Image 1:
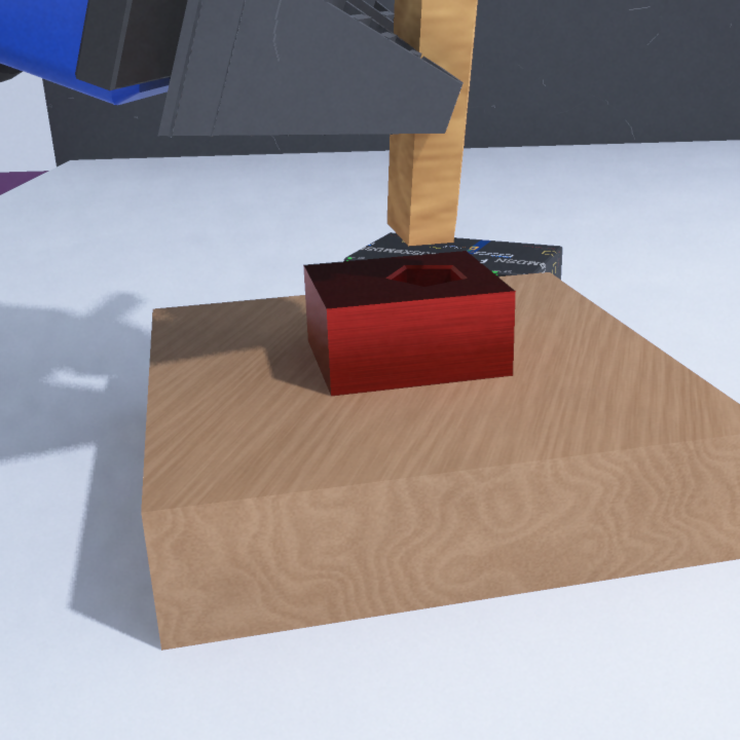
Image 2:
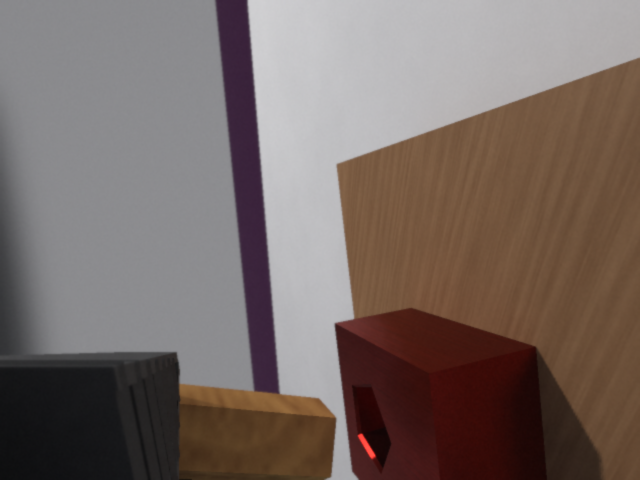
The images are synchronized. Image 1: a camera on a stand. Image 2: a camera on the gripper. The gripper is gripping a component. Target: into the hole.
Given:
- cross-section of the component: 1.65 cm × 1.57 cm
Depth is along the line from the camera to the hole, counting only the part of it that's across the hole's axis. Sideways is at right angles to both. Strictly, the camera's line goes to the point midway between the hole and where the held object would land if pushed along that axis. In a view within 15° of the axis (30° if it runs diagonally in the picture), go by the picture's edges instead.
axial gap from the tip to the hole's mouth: 11 mm
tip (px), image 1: [424, 227]
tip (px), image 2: [319, 442]
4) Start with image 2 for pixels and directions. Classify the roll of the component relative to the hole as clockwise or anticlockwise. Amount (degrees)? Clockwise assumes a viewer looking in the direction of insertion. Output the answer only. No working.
clockwise, 20°
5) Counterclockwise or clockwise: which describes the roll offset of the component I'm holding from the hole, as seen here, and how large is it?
Clockwise, 20°.
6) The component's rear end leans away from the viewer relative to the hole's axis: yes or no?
no
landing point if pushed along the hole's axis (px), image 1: [424, 273]
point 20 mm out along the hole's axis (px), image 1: [426, 187]
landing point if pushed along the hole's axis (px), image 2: [370, 428]
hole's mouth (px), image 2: [369, 423]
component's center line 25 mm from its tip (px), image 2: [190, 433]
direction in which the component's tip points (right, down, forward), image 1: [-0.02, 0.75, 0.66]
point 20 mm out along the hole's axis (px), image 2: [273, 450]
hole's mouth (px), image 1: [427, 274]
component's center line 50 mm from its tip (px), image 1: [439, 2]
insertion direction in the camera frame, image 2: [0.94, -0.14, 0.31]
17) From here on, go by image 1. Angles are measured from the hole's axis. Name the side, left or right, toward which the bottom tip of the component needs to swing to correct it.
right
